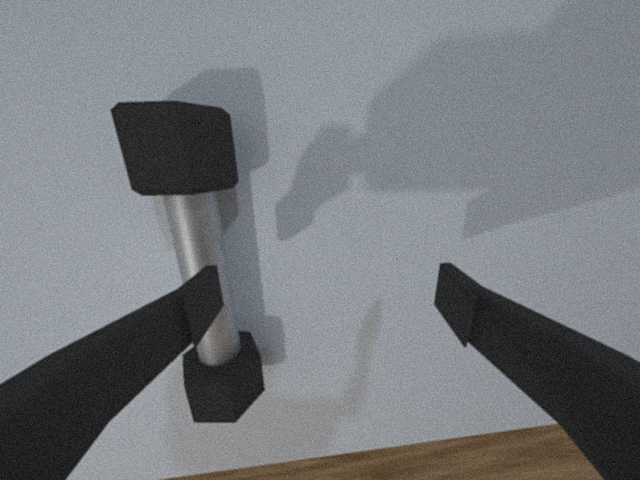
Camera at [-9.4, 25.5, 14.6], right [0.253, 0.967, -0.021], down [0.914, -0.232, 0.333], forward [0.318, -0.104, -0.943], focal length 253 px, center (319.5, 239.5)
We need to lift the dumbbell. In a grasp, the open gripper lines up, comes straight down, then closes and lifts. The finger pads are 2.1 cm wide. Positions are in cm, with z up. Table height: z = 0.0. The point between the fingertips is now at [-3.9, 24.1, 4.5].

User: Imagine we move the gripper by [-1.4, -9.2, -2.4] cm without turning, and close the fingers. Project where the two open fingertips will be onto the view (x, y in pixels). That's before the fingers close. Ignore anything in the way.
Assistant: [77, 277] and [247, 275]

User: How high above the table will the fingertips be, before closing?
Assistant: 2.0 cm

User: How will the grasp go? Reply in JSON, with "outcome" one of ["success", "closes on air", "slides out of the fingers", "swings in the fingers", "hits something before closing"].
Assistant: {"outcome": "success"}

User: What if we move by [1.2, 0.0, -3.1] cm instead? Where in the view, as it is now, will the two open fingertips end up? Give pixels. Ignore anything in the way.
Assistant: [249, 276] and [417, 275]

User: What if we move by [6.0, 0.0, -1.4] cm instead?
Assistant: [268, 361] and [437, 361]

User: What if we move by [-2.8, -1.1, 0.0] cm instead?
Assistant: [171, 236] and [401, 233]

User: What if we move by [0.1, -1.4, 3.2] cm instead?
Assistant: [146, 343] and [431, 343]

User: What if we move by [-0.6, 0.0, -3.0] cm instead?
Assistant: [237, 249] and [412, 247]

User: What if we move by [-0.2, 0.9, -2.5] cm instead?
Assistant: [252, 255] and [434, 253]

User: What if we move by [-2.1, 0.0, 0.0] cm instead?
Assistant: [201, 243] and [430, 240]
